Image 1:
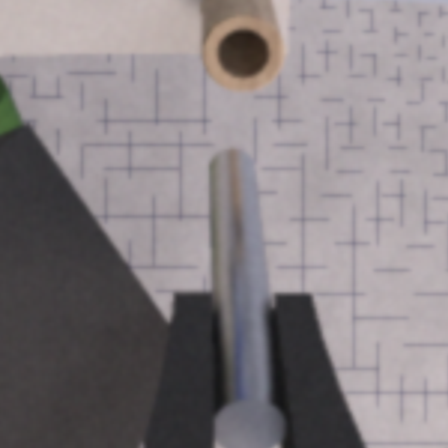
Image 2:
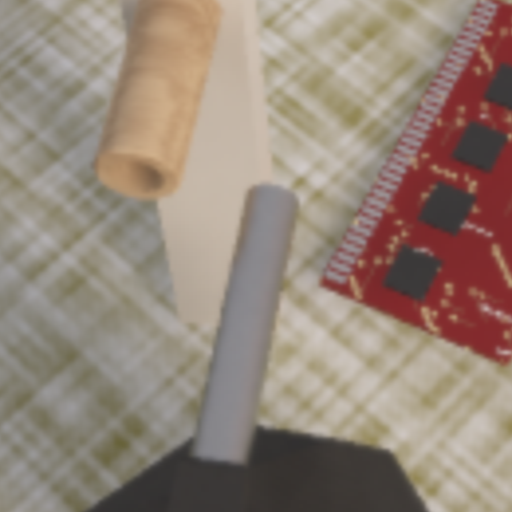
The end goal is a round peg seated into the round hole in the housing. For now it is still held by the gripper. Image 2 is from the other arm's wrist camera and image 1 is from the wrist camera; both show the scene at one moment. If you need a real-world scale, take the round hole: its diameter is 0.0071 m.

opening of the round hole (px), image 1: (243, 53)
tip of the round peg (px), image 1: (232, 170)
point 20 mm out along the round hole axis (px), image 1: (250, 105)
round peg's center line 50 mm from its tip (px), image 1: (246, 382)
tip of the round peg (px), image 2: (272, 198)
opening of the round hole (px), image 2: (136, 176)
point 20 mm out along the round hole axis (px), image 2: (98, 321)
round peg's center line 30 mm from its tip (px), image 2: (226, 425)
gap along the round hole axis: 0.2 mm
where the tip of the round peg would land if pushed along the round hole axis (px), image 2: (273, 197)
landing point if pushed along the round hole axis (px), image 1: (232, 169)
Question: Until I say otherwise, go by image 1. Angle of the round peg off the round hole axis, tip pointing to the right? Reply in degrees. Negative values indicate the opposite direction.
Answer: 0
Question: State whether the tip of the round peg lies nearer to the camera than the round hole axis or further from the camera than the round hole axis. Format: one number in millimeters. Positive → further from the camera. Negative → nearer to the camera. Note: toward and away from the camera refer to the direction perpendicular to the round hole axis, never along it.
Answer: 16.8
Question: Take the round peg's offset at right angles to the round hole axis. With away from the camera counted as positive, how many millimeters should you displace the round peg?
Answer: -16.8 mm
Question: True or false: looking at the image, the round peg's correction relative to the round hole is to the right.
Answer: True
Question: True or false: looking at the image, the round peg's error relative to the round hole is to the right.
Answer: False
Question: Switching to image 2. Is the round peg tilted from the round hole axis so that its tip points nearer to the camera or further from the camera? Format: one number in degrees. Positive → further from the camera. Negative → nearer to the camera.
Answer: 0
